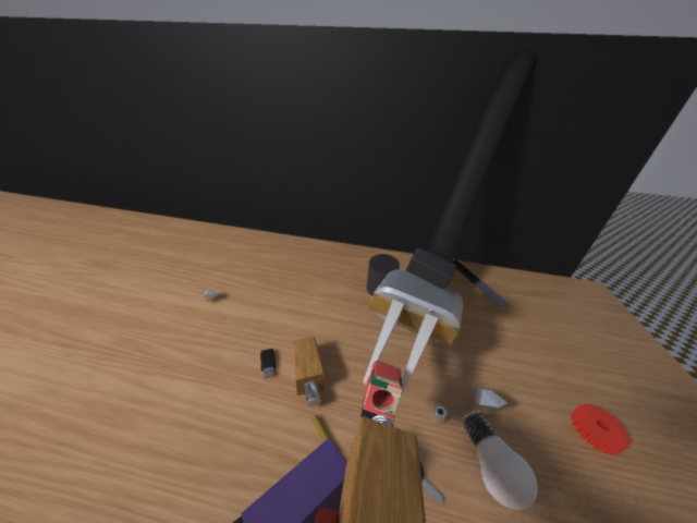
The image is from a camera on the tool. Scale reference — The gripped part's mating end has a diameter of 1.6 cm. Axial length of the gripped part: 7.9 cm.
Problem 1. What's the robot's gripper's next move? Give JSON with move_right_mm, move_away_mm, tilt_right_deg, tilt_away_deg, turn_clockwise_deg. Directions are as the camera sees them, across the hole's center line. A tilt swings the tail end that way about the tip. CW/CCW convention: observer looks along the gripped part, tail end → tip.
{"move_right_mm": 0.0, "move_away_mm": 0.1, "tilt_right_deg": 0, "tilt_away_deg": 0, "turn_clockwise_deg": 0}

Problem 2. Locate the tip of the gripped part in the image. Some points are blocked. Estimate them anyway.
x=382, y=425

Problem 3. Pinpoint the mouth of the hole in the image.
x=382, y=399

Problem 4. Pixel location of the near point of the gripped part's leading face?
x=382, y=415

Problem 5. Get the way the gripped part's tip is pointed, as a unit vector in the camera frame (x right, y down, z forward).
[0.15, -0.06, 0.99]

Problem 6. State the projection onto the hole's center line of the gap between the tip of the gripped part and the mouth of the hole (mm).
29 mm

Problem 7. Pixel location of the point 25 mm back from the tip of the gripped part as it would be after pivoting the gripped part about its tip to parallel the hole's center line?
x=381, y=456
